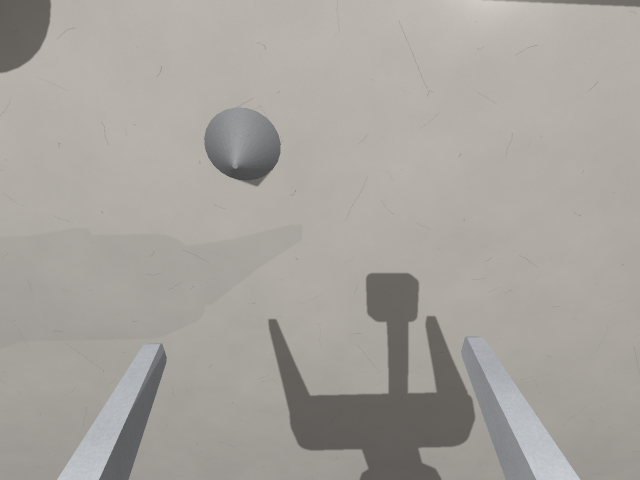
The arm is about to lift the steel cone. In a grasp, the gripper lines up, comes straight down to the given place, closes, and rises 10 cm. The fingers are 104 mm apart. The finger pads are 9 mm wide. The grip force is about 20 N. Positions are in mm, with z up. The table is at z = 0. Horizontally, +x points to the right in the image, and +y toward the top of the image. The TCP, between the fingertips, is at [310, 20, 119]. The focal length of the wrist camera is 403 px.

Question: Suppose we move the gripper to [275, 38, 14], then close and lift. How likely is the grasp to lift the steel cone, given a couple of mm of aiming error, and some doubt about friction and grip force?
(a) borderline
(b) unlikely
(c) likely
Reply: b
